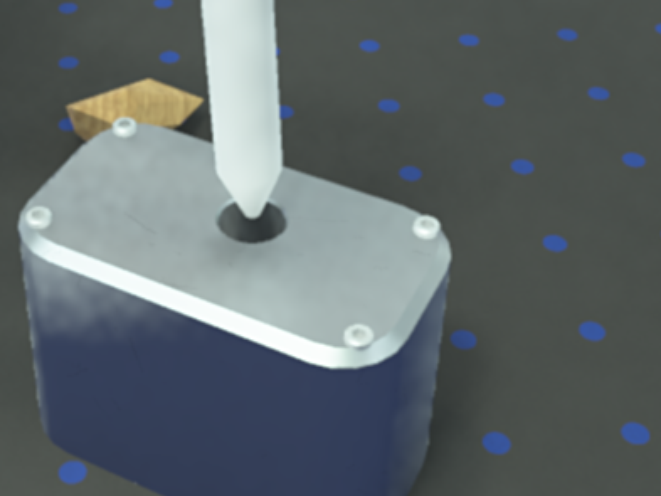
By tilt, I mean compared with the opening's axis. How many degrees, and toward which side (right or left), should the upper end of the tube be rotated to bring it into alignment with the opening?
4° to the right
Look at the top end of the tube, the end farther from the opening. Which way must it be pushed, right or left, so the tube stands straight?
Right
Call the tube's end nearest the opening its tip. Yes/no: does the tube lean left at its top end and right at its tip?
yes
